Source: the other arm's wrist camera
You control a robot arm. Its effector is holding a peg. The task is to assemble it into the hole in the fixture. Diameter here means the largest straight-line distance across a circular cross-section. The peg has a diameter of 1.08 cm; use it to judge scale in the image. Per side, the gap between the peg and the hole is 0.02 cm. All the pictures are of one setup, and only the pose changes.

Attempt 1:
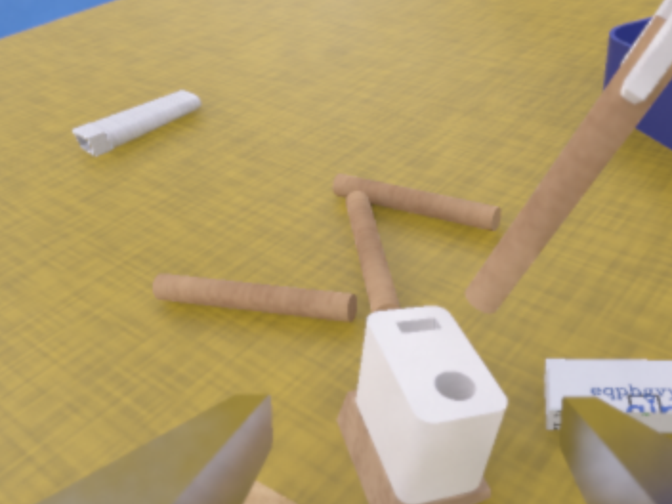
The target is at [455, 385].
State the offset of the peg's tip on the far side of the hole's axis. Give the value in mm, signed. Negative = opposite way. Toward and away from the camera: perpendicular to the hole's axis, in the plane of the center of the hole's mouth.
31.1

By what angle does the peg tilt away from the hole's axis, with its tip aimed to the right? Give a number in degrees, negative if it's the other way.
-18
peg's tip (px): [481, 300]

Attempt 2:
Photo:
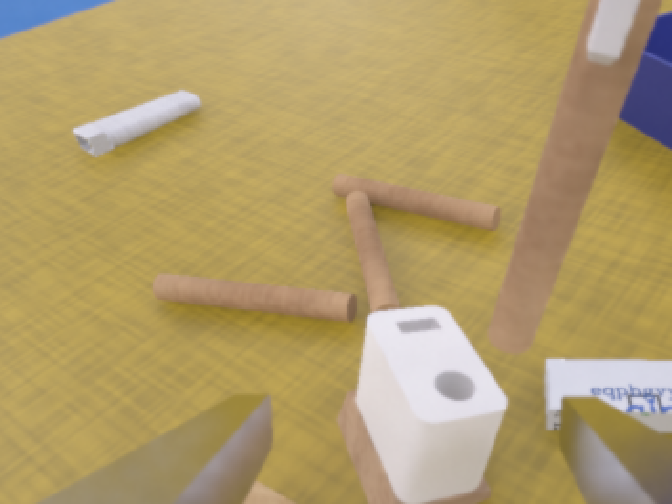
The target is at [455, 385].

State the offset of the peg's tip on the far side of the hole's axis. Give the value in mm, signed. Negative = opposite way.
-0.2

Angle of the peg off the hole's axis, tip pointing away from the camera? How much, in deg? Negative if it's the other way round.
6
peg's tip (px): [509, 337]

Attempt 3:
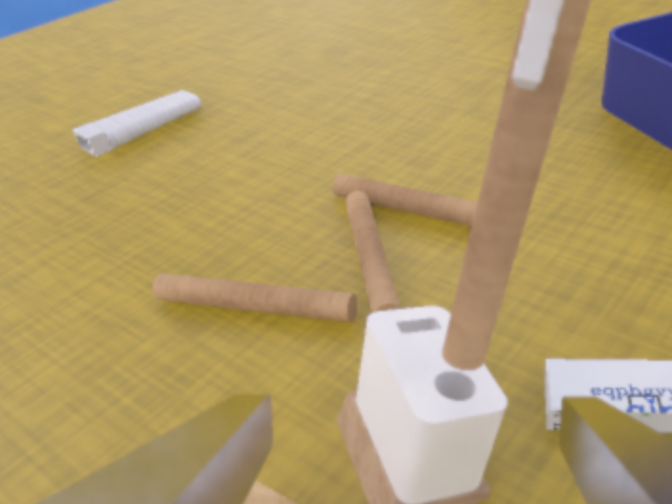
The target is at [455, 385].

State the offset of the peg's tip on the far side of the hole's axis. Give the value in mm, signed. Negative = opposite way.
0.0

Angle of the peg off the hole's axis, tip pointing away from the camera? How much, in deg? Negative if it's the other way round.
0

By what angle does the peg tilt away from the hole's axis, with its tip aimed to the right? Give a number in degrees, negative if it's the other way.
0
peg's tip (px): [463, 356]

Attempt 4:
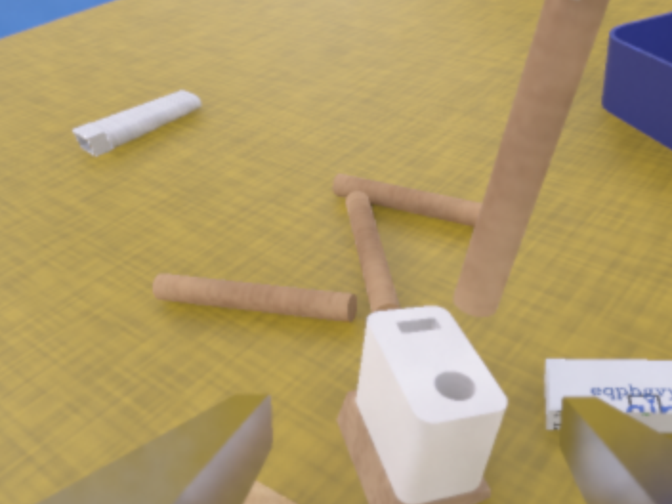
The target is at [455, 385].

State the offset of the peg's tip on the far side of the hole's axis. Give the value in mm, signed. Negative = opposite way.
2.8

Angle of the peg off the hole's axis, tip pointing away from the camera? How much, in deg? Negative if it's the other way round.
-1

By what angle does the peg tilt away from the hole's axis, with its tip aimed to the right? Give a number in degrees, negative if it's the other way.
-3
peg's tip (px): [474, 303]

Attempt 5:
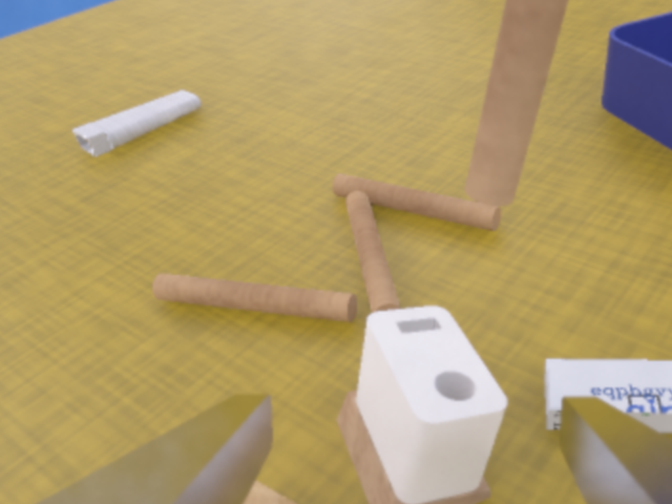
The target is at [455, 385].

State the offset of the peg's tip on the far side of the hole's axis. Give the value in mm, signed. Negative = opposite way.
4.2

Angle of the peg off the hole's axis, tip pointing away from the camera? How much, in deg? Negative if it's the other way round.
1

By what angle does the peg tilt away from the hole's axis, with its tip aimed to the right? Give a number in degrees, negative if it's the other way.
0
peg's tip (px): [489, 193]
